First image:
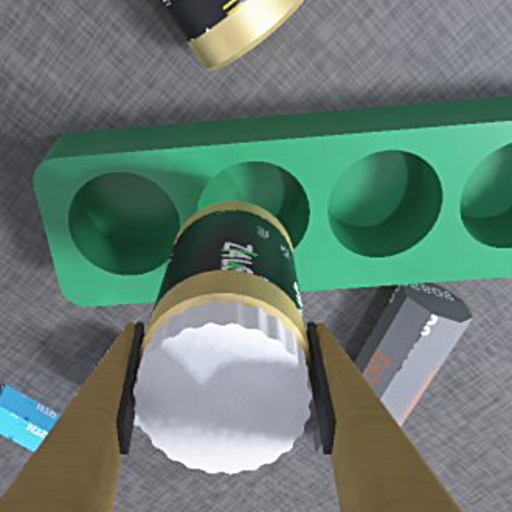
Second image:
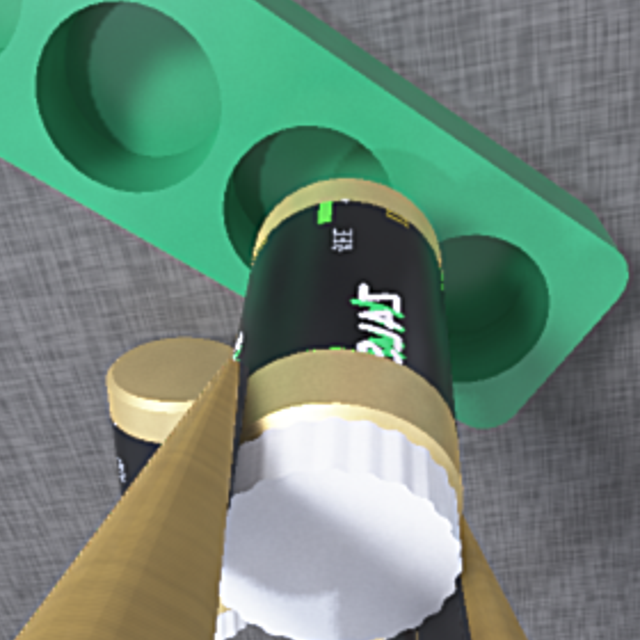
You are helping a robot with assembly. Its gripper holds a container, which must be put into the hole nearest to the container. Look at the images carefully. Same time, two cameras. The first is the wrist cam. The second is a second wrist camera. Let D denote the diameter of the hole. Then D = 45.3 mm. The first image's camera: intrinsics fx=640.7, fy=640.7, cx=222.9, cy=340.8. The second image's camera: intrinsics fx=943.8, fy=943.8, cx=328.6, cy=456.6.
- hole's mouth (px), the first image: (253, 216)
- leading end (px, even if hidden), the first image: (232, 258)
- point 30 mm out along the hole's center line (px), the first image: (256, 250)
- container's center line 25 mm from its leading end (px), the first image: (230, 284)
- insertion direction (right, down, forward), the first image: [0.00, -0.57, 0.82]
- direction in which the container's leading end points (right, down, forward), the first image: [0.04, -0.46, 0.88]
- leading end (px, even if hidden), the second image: (347, 262)
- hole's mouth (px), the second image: (309, 213)
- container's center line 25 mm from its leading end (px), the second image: (344, 319)
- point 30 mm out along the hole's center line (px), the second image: (307, 259)
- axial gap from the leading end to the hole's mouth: 27.8 mm
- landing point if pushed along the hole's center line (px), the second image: (345, 220)
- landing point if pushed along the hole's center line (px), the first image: (231, 226)
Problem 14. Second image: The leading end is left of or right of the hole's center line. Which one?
right
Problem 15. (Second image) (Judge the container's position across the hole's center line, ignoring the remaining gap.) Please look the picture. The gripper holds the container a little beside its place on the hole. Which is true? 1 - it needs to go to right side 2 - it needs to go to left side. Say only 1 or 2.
2
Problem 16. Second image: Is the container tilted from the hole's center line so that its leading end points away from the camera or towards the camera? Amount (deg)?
7° towards
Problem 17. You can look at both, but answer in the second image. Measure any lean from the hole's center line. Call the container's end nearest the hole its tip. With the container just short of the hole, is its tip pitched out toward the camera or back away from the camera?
Out toward the camera
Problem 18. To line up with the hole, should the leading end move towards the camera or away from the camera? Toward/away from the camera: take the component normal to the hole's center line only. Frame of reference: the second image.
towards
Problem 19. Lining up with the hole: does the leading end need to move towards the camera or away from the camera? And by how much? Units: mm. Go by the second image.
1.6 mm towards
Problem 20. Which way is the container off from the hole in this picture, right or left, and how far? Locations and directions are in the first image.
Left, 8.8 mm
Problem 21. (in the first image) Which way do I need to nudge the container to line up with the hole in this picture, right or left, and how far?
Right, 8.8 mm
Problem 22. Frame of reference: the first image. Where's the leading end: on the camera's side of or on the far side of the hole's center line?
far side
